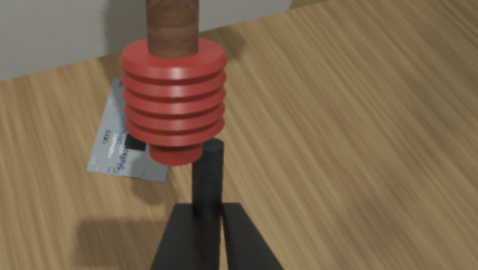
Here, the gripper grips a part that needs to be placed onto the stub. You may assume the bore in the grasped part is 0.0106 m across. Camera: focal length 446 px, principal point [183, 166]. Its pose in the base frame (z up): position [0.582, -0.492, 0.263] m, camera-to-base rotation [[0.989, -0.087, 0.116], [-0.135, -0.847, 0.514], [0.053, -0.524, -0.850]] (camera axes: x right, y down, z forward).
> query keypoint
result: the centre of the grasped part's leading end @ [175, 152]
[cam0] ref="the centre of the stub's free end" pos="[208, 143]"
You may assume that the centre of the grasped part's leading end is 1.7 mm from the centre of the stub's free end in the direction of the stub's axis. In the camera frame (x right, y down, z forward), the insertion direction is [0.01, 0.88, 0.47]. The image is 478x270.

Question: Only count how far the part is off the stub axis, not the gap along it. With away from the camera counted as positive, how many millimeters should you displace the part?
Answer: 9.5 mm

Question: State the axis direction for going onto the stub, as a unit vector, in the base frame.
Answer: [-0.01, -0.51, -0.86]

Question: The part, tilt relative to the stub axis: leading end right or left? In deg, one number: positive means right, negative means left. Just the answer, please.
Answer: 0

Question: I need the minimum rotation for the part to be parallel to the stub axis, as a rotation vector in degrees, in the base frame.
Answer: [-5, 1, 0]

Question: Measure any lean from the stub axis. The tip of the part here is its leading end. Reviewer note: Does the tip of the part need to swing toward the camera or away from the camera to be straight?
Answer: The tip needs to swing 5° toward the camera.

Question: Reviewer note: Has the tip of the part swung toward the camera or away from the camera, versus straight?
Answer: The tip has swung 5° away from the camera.

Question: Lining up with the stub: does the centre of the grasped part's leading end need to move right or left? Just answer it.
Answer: Right

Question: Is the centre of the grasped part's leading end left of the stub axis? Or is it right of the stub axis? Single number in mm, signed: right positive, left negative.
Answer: -9.5

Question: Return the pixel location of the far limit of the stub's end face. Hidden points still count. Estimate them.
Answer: [207, 137]

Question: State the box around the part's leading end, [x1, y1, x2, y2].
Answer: [148, 139, 202, 166]

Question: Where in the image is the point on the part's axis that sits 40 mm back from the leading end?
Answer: [172, 5]

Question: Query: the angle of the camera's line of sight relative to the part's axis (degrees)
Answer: 59 degrees

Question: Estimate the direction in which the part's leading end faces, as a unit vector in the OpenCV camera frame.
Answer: [0.01, 0.84, 0.54]

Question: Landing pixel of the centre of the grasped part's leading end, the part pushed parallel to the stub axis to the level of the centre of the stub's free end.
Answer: [175, 157]

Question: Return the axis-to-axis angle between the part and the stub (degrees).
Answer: 5 degrees
